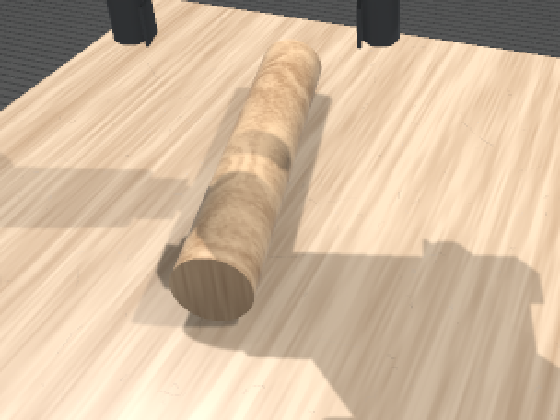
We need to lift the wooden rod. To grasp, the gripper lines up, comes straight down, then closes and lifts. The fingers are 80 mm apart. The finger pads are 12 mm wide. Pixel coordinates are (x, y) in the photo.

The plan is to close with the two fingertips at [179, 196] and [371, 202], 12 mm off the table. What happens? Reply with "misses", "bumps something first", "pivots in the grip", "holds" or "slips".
holds
